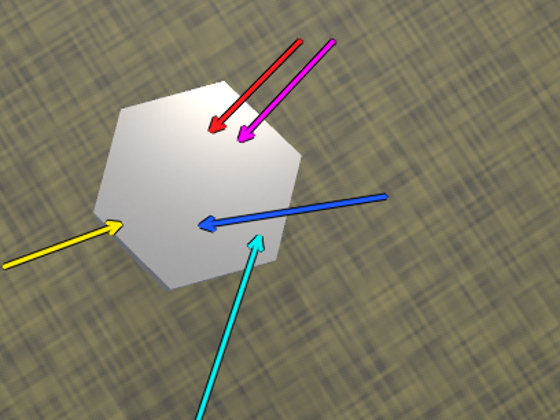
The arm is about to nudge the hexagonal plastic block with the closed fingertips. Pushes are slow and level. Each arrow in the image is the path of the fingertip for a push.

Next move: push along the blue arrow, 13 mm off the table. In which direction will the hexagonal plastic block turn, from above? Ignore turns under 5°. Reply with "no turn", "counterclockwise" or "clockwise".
clockwise
